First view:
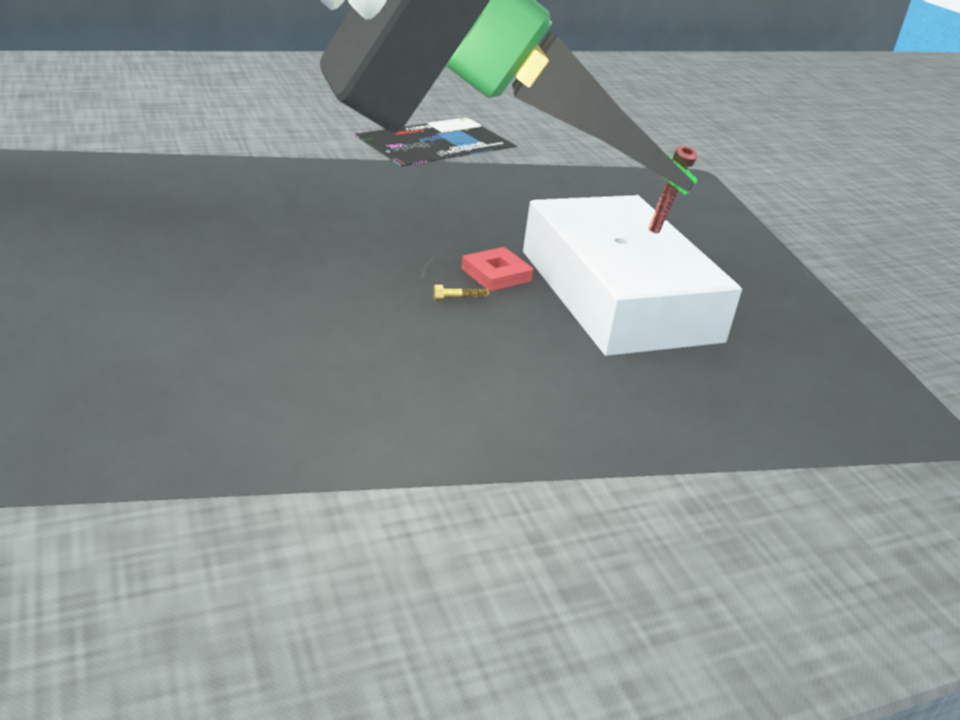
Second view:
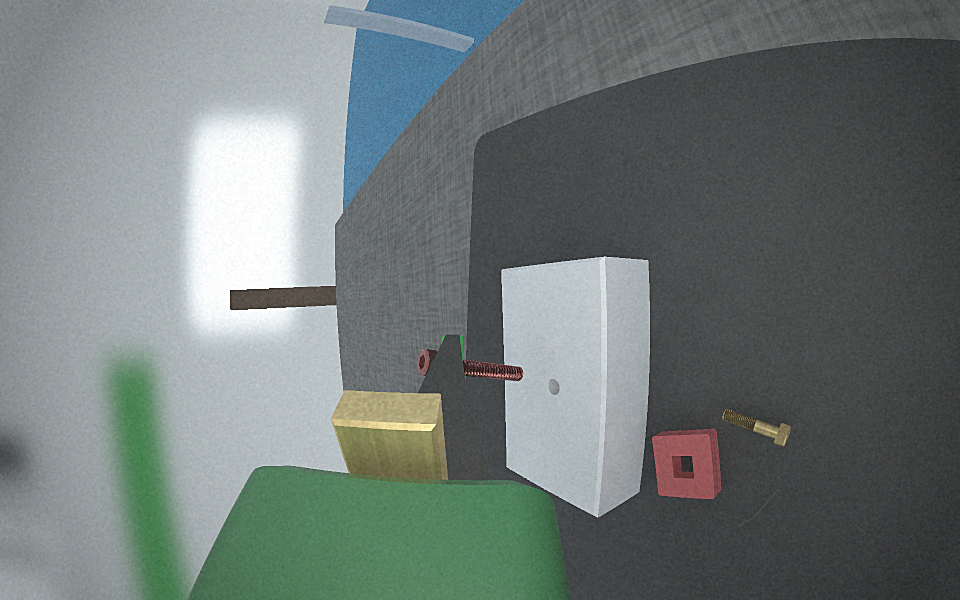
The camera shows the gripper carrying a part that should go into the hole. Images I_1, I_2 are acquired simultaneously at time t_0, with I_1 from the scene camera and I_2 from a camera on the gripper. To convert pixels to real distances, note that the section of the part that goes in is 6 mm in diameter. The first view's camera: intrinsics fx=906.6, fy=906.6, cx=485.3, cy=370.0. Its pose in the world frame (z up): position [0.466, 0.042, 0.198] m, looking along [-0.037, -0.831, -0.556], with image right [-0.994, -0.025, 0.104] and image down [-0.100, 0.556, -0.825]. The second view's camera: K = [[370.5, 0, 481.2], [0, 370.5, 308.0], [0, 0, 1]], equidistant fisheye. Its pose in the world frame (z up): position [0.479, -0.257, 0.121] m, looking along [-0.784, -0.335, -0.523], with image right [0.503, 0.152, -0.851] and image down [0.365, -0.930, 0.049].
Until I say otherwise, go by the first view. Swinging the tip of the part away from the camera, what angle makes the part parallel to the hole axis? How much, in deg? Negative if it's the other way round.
-11
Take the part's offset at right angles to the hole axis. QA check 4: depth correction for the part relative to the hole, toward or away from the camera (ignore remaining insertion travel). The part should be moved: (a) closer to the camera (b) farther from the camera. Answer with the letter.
a
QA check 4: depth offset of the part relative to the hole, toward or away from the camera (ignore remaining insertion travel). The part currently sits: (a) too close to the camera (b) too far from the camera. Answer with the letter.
b
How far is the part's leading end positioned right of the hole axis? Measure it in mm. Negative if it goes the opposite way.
13
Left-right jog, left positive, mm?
13 mm
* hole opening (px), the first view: (621, 241)
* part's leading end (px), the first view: (654, 230)
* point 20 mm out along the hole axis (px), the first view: (629, 199)
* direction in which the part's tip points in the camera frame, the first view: [-0.20, 0.67, 0.71]
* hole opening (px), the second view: (553, 387)
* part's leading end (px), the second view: (519, 374)
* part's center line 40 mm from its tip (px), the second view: (424, 362)
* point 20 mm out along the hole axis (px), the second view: (511, 396)
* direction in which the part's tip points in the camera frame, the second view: [0.85, 0.19, 0.50]
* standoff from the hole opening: 7 mm
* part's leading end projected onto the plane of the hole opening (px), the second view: (532, 371)
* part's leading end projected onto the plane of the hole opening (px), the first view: (651, 243)
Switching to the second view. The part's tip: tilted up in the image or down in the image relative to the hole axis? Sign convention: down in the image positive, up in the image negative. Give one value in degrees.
13
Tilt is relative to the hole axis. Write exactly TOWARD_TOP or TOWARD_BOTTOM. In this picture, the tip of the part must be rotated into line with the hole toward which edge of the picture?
TOWARD_TOP
